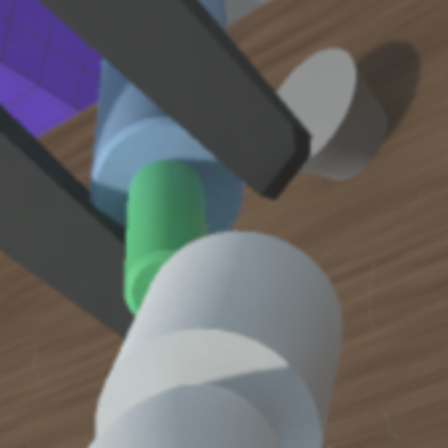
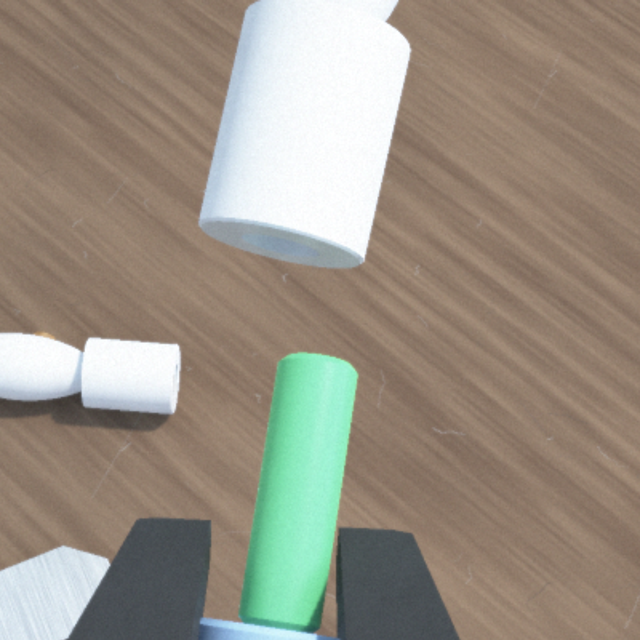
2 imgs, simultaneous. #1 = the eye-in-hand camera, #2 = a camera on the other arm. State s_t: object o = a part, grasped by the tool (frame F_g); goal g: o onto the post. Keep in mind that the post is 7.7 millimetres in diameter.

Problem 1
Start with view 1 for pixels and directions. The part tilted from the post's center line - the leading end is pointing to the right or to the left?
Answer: Right

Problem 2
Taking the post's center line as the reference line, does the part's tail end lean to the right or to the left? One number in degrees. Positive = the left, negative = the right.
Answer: +9

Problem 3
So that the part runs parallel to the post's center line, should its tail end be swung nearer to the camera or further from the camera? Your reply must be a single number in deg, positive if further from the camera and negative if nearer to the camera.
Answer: +2

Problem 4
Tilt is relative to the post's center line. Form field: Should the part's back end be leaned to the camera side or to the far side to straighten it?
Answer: The back end should be leaned 2° to the far side.

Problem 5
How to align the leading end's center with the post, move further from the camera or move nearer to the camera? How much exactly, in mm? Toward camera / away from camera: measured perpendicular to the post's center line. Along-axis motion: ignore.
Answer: 1.8 mm further

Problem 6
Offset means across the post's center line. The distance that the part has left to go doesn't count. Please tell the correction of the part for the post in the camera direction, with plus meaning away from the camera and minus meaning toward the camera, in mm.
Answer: +1.8 mm

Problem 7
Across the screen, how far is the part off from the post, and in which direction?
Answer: 6.4 mm to the right
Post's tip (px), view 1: (167, 292)
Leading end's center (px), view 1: (242, 326)
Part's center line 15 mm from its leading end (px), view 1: (219, 399)
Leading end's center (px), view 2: (280, 245)
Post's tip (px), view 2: (318, 362)
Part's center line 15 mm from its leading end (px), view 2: (313, 98)
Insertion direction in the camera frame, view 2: [-0.15, 0.98, -0.15]
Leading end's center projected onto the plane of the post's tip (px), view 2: (261, 362)
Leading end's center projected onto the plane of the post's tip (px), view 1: (238, 270)

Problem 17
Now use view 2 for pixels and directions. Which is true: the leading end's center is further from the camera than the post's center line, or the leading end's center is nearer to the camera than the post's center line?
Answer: Further

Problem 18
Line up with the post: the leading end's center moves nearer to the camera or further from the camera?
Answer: Nearer
